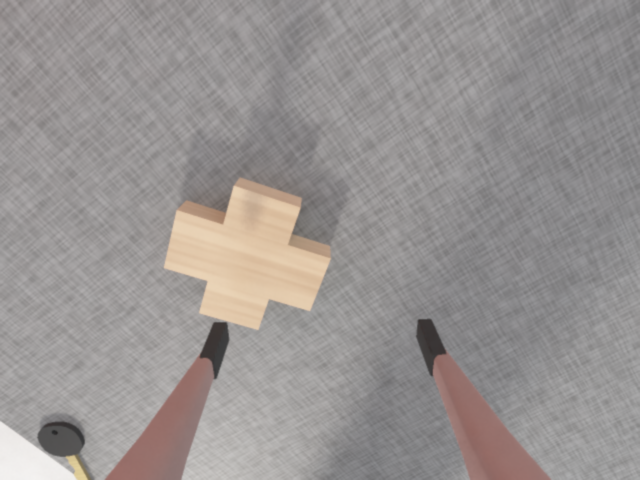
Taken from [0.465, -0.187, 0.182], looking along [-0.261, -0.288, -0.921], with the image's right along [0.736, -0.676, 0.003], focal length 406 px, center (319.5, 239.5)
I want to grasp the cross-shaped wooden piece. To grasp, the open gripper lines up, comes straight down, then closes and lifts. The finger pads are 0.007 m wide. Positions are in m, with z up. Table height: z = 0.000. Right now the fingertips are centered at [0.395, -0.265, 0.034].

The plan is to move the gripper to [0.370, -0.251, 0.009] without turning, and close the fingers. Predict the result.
It's held firmly, and lifts cleanly.
